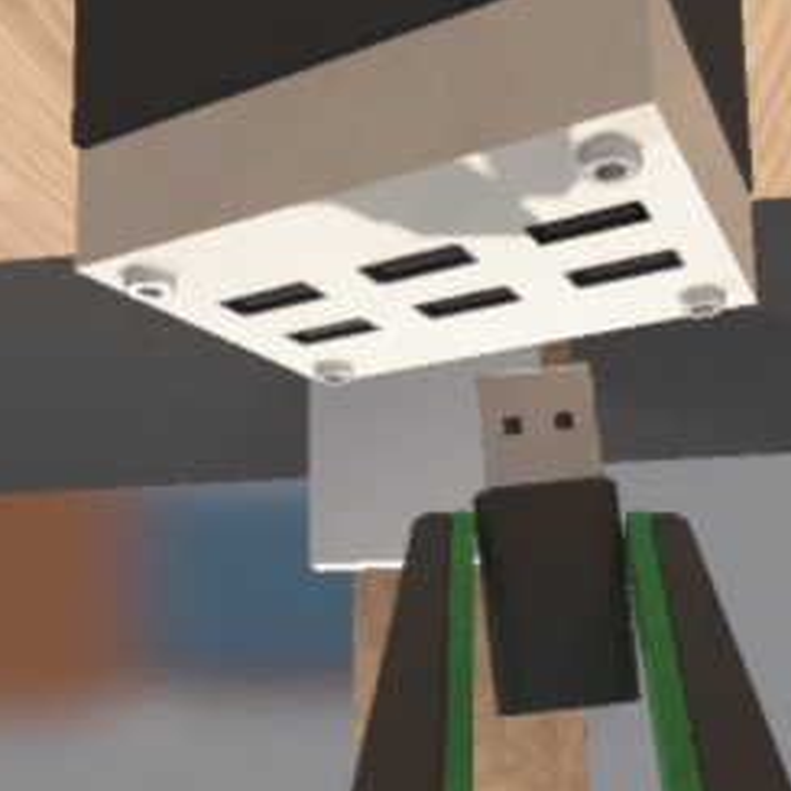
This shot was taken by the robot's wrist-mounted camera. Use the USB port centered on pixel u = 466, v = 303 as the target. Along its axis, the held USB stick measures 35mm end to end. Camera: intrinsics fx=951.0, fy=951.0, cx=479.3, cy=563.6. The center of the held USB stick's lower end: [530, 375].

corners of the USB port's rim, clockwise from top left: [411, 305], [505, 285], [522, 300], [431, 319]
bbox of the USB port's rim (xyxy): [411, 285, 522, 319]
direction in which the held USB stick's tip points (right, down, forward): [-0.11, -0.99, 0.07]
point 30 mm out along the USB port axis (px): [473, 546]
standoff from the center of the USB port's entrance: 13.8 mm
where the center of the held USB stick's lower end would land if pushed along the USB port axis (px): [526, 249]
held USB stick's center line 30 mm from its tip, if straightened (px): [540, 660]
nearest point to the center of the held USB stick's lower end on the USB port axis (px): [469, 413]
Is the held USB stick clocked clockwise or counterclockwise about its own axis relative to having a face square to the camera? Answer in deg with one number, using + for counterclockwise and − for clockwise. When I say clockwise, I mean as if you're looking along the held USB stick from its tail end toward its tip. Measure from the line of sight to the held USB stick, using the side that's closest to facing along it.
-5
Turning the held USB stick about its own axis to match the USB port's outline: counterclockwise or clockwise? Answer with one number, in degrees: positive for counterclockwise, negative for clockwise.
26
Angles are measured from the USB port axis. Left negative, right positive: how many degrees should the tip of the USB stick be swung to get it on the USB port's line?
5°
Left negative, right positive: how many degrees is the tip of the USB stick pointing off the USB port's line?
-5°
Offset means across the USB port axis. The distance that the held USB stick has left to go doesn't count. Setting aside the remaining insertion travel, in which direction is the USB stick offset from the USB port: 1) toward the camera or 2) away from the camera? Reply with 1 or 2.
1
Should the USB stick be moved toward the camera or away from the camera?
away from the camera
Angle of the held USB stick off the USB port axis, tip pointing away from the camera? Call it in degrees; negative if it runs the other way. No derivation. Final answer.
-3
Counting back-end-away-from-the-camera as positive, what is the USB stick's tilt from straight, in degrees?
3 degrees
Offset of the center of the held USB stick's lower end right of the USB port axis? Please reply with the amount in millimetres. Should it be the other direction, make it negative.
7.0
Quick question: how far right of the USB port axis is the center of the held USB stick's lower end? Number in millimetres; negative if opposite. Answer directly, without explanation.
7.0
